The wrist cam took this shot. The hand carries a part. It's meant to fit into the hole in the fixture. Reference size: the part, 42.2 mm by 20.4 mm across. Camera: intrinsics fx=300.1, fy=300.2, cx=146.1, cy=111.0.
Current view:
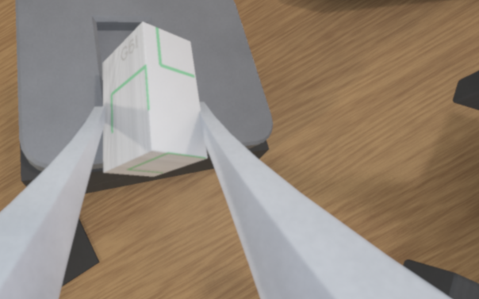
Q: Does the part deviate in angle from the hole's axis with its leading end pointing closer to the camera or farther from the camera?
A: Closer
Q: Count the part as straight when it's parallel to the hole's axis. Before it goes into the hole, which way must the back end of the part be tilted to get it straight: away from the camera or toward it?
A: The back end must be tilted 10.9° toward the camera.
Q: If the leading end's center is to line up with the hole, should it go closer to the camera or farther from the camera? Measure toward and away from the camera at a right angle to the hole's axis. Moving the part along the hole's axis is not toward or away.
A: Farther
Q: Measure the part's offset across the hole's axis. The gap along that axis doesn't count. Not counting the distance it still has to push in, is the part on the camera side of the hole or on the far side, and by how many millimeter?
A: On the camera side, 27 mm.
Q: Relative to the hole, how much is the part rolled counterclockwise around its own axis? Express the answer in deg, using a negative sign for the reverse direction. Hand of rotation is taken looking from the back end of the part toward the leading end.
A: -7.3
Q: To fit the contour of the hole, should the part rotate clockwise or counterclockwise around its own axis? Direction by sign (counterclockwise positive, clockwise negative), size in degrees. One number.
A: +7.3
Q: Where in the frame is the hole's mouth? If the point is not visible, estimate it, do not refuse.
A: [130, 63]
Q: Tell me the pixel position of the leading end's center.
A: [127, 118]
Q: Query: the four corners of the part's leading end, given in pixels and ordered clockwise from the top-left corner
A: [102, 63], [146, 76], [153, 176], [103, 172]
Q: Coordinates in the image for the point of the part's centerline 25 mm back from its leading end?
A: [169, 91]
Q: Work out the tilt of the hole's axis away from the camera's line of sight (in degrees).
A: 32.2°
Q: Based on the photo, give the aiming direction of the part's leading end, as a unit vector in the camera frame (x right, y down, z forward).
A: [-0.57, 0.36, 0.74]
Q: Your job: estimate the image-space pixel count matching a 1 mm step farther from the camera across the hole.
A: 2.0
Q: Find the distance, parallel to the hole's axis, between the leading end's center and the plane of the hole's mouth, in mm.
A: 6 mm
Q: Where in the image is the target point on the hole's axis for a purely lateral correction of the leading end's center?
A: [133, 55]
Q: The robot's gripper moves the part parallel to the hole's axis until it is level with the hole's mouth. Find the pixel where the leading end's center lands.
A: [124, 124]
